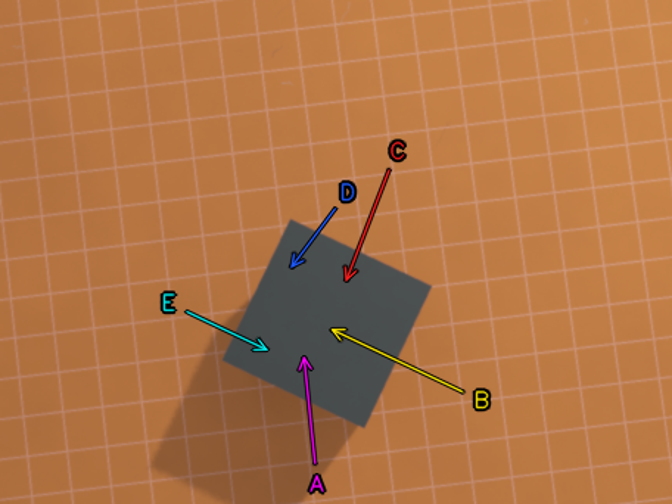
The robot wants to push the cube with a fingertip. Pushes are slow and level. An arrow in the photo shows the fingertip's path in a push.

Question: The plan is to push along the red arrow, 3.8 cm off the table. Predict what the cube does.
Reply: It slides along with almost no turn.
